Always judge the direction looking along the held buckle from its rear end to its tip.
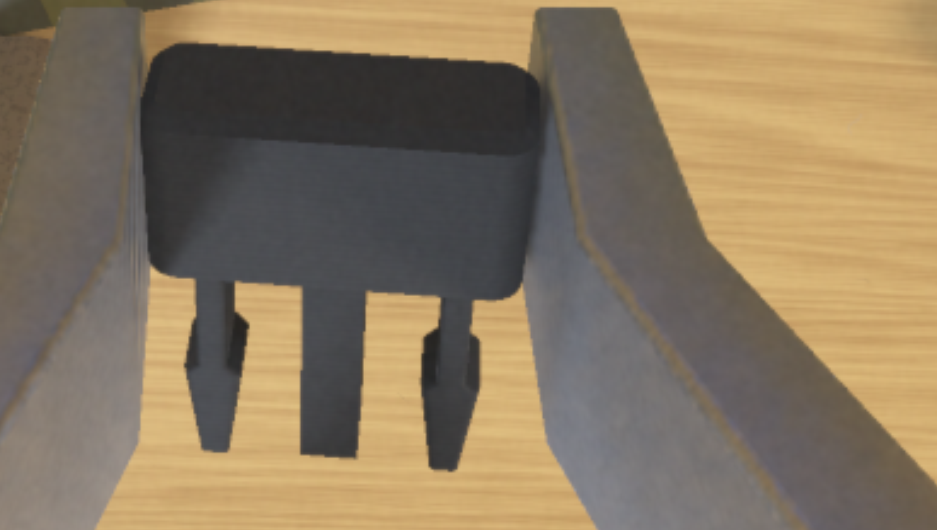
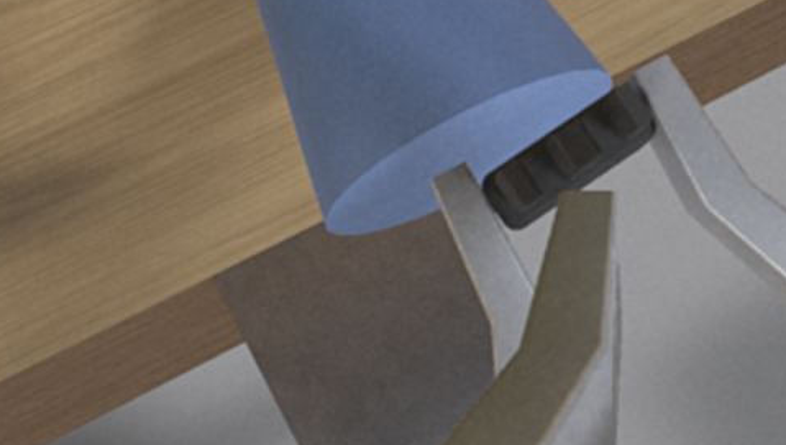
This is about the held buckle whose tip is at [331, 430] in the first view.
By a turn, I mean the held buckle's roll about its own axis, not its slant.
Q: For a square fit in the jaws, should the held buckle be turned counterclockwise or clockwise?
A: counterclockwise
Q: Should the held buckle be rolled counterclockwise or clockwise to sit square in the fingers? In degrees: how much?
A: 6° counterclockwise
